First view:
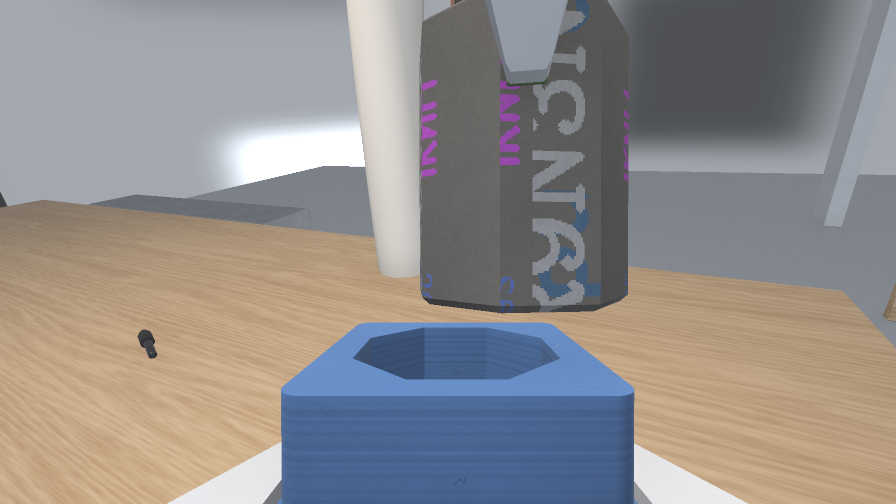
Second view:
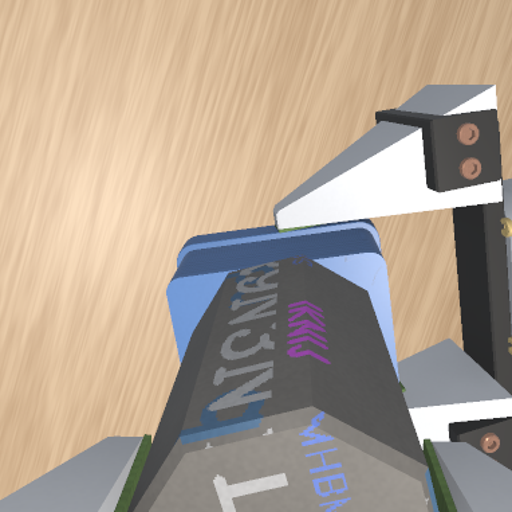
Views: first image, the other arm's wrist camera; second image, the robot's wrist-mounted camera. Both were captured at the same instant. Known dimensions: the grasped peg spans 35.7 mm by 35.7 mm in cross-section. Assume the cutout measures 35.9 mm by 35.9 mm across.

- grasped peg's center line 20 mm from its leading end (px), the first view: x=516, y=190
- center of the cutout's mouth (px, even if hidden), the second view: x=289, y=365
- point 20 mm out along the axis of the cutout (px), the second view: x=289, y=426
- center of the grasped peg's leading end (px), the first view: x=516, y=297
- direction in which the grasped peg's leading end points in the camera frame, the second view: [0.00, -0.20, 0.98]
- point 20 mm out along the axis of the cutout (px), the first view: x=456, y=242
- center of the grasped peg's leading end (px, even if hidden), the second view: x=288, y=342
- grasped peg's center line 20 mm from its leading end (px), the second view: x=288, y=406
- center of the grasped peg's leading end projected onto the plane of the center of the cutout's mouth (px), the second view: x=288, y=318
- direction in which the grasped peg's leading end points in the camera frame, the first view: [0.00, 1.00, 0.01]
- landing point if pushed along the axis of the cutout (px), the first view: x=516, y=349
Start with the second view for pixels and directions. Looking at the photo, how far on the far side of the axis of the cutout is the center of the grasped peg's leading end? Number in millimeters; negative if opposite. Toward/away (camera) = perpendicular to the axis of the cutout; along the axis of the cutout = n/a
-11
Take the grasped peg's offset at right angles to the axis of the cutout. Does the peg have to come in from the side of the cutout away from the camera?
No
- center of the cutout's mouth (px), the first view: x=456, y=347
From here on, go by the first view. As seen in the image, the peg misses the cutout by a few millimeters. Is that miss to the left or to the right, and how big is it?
To the right, 11 mm
